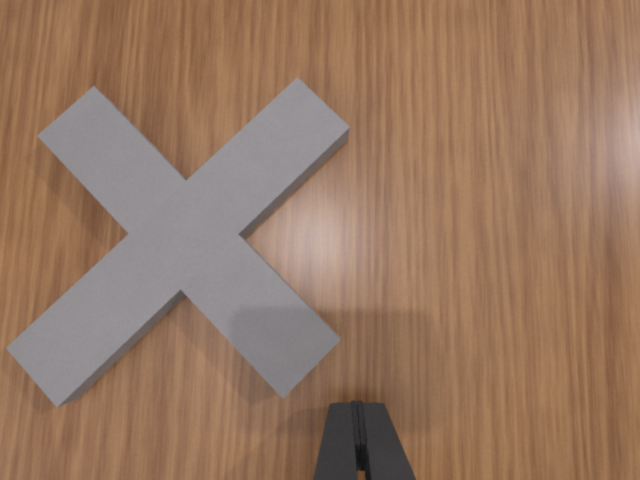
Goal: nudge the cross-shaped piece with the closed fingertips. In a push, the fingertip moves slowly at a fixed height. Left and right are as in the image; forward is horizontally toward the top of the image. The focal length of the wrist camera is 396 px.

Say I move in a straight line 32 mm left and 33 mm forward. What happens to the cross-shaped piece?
It slides along with almost no turn.
